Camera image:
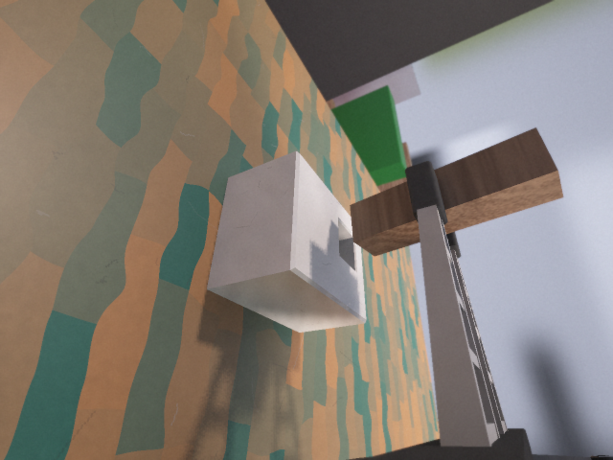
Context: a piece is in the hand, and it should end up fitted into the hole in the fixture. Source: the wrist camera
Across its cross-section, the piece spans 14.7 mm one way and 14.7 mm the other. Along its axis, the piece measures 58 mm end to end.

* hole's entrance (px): (347,245)
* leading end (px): (362,231)
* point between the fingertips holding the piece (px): (430,195)
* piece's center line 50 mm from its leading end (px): (516,175)
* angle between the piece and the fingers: 91°
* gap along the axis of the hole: 8.7 mm
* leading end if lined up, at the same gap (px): (369,239)
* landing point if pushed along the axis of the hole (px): (340,236)
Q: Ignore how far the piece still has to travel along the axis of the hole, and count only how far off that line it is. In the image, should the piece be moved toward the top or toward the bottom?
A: Bottom
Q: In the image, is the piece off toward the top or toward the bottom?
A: Top
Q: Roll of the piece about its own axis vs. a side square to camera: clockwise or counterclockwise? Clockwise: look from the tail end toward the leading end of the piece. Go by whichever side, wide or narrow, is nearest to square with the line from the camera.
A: clockwise
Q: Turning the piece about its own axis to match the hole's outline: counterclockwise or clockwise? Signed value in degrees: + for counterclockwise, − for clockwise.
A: -3
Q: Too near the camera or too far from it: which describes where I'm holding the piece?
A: Too near the camera.
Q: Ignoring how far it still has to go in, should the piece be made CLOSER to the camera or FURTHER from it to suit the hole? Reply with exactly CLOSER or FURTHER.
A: FURTHER
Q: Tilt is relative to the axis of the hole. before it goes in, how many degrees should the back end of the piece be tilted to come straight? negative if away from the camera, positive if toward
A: -7°
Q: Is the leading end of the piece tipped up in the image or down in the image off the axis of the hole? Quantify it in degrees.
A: down, 5°
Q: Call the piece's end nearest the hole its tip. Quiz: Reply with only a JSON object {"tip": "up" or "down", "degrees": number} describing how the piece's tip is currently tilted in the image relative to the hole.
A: {"tip": "down", "degrees": 5}
